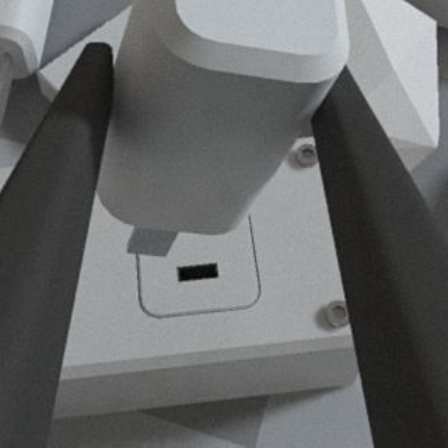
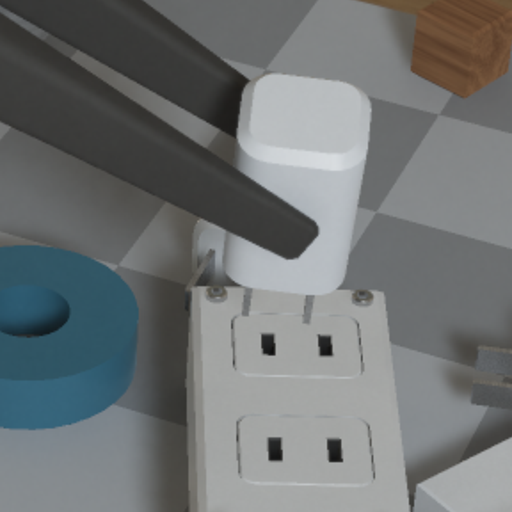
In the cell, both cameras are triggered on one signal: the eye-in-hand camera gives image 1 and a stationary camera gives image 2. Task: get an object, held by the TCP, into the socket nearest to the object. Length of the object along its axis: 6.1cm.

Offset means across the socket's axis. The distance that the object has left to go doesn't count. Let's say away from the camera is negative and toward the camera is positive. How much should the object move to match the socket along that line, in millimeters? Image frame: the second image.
+7.2 mm
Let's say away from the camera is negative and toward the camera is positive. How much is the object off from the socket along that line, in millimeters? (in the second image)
-7.2 mm
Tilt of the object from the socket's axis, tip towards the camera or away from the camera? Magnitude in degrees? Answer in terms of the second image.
15° away
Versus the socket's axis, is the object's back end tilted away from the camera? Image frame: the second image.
No
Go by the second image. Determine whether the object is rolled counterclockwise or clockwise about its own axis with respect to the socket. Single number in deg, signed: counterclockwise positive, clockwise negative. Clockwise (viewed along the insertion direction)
-6
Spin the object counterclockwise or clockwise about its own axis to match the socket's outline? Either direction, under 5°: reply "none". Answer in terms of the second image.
Counterclockwise
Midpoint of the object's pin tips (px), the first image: (147, 215)
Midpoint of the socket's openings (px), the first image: (194, 241)
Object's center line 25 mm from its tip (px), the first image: (183, 136)
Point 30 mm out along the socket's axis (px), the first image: (191, 171)
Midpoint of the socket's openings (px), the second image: (304, 449)
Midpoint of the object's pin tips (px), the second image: (276, 309)
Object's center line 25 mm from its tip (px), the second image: (288, 232)
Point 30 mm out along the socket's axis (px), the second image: (315, 338)
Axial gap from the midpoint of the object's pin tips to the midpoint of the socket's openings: 31.1 mm
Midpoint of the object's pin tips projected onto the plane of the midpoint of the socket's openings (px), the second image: (267, 424)
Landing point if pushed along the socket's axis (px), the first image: (156, 283)
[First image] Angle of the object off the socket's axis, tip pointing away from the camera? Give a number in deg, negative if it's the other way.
-1
